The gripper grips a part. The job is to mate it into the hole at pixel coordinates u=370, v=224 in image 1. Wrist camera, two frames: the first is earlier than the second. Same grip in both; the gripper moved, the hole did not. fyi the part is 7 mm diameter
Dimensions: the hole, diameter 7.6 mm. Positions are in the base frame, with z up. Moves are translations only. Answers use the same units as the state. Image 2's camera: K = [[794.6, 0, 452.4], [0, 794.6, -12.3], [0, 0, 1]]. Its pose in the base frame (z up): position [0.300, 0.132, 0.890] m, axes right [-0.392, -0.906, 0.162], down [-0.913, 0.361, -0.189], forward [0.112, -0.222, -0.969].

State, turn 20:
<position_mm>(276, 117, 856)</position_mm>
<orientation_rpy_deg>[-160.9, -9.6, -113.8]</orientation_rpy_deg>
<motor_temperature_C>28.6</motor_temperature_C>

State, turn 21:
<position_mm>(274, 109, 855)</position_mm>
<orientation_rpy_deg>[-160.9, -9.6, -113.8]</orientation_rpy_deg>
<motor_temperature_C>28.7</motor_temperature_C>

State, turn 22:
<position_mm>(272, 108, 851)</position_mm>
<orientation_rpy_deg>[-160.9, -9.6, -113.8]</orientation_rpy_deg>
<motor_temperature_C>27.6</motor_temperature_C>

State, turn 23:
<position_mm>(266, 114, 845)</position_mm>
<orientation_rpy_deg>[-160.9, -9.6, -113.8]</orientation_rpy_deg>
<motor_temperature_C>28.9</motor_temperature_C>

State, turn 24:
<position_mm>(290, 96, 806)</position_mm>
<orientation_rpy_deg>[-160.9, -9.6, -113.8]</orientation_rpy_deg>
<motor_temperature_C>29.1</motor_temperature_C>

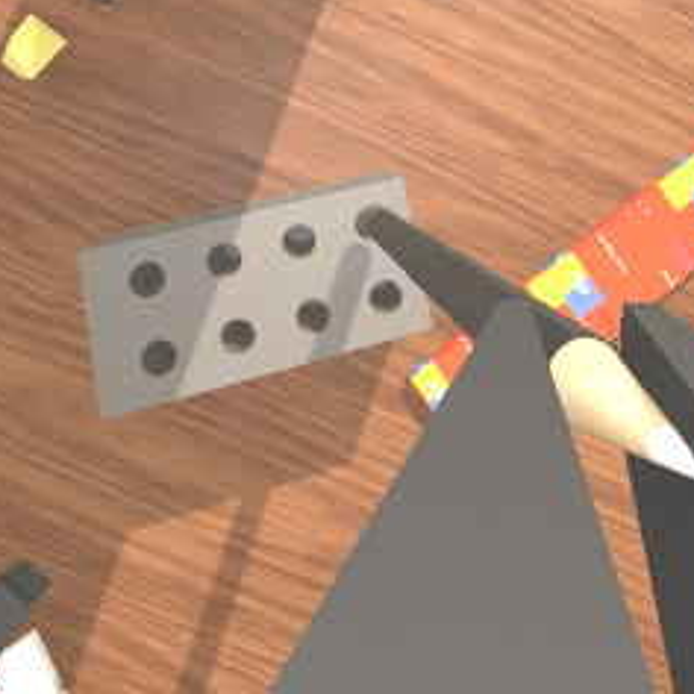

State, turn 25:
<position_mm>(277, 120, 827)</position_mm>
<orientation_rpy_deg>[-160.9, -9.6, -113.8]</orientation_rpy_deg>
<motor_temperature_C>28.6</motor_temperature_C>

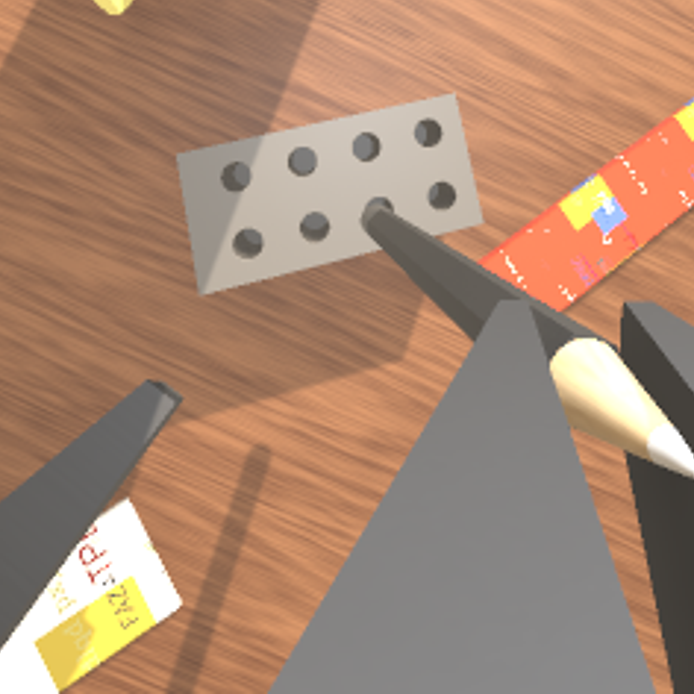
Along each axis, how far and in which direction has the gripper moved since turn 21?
(3, 11, -28)
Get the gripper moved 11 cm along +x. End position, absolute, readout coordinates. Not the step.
(387, 120, 827)
